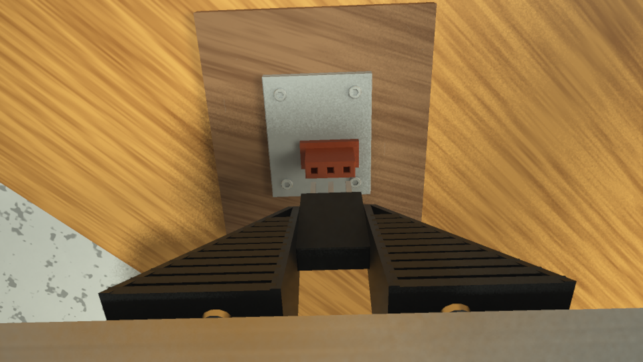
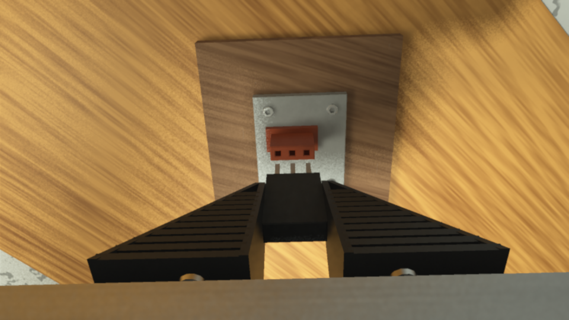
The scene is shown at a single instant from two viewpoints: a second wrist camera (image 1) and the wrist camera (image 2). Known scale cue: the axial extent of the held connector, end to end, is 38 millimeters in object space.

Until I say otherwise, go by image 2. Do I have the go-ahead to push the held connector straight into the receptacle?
Yes. It's lined up and straight, so slide it straight in.
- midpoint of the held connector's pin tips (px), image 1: (330, 183)
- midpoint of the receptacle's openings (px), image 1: (330, 170)
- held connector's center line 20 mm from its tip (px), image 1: (331, 218)
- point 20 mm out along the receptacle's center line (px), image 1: (331, 201)
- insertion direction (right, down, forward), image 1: [0.01, -0.44, 0.90]
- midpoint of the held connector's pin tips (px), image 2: (292, 165)
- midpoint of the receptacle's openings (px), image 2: (292, 153)
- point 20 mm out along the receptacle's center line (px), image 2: (293, 180)
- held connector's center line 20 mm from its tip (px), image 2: (293, 196)
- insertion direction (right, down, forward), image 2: [0.01, -0.44, 0.90]
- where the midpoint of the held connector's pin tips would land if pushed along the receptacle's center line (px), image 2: (292, 153)
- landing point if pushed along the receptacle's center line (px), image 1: (330, 170)

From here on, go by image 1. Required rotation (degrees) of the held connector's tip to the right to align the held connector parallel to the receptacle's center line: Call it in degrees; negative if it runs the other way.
0
